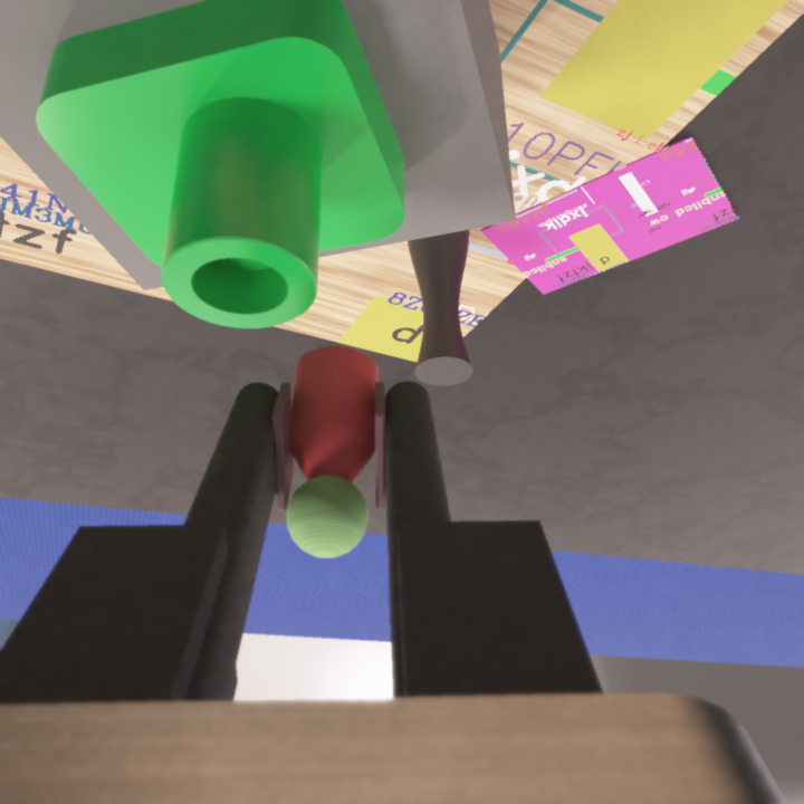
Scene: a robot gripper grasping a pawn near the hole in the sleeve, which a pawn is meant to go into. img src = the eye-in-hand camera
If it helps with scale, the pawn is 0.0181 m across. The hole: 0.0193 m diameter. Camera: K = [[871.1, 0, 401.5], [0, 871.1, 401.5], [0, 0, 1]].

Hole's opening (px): (240, 287)
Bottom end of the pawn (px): (337, 368)
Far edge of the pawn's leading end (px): (334, 389)
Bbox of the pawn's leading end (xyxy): [298, 346, 375, 389]
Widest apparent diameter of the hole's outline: 98 px
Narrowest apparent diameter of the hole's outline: 55 px
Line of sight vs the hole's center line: 55°
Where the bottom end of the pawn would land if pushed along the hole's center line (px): (337, 346)
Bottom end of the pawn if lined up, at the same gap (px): (238, 311)
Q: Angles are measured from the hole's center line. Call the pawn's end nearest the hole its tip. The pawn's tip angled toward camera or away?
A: away
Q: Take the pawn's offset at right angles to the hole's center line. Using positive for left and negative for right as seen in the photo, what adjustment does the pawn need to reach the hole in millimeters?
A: +21.1 mm
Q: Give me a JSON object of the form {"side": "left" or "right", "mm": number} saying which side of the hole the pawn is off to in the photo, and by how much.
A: {"side": "right", "mm": 21.1}
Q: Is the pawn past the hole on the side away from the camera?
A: Yes
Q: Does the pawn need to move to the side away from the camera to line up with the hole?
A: No
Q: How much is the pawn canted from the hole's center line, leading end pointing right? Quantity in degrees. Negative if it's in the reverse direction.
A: +2
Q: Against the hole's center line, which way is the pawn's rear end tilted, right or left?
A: Left
